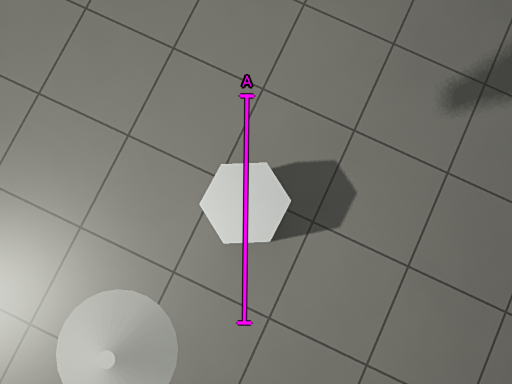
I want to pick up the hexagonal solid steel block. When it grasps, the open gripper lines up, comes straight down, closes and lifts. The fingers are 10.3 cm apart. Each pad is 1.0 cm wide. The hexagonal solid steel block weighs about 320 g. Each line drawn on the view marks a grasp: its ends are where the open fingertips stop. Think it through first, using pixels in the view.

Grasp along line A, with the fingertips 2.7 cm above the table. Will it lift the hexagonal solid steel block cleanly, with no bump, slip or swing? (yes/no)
Open fingertips: (244, 322) and (246, 95)
Way in: clear.
The fingers overlap it by 1.7 cm from their tips.
Width at the pads: 3.3 cm
Once gripped, the pads press on it head-on.
Weight: about 320 g
Center of mass: (246, 207), 0.1 cm horizontally from the middle of where it's gripped
The pads can hold that.
Answer: yes
